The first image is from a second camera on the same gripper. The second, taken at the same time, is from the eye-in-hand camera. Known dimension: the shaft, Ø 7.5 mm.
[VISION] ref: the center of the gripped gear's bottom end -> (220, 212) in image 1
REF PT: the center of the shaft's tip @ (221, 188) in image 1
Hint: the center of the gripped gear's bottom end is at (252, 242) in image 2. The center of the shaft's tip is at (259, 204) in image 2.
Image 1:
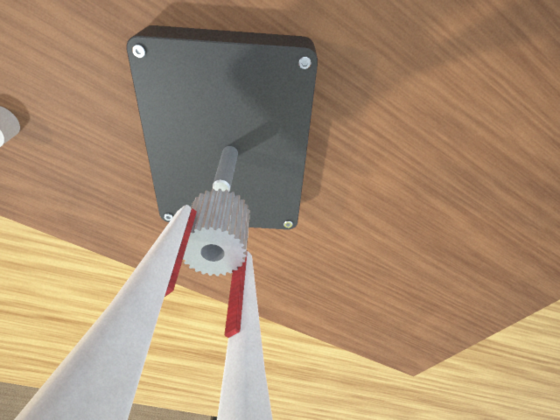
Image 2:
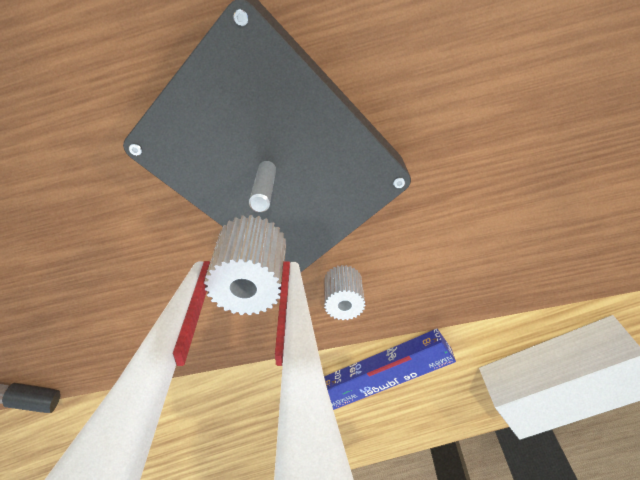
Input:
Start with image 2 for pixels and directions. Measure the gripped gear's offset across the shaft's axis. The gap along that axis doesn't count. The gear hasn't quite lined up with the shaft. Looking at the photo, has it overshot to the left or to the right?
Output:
It has overshot to the right.

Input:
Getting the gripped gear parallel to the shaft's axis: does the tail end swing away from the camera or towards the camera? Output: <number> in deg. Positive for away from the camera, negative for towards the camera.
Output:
-2

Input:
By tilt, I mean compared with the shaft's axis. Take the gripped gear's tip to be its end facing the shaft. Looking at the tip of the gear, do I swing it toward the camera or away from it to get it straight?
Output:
Away

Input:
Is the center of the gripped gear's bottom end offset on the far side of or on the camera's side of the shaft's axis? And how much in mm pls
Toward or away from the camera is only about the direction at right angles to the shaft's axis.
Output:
4 mm to the far side

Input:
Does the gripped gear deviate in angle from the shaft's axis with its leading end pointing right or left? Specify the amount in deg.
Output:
1° left

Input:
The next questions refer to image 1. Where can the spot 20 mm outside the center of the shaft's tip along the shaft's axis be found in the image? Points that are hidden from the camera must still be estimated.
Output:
(213, 218)

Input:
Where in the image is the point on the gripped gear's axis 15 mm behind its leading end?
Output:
(215, 239)

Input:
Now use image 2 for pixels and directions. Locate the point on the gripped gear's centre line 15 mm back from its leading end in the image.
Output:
(246, 273)

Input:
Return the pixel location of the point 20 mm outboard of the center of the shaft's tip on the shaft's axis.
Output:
(252, 234)

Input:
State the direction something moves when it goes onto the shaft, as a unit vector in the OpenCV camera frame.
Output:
[-0.01, -0.57, 0.82]

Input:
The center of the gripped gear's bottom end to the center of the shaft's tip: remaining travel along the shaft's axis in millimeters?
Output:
19 mm

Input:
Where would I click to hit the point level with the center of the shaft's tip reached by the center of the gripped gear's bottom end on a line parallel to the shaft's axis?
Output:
(259, 213)

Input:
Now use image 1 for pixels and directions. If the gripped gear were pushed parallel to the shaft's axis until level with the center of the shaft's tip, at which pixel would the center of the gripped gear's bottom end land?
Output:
(227, 183)

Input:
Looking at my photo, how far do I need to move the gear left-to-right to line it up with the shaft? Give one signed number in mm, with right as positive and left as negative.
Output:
-2 mm

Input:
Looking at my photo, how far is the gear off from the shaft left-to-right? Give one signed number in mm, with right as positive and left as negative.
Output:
+2 mm

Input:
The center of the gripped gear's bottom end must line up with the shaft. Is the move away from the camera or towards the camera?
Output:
Away
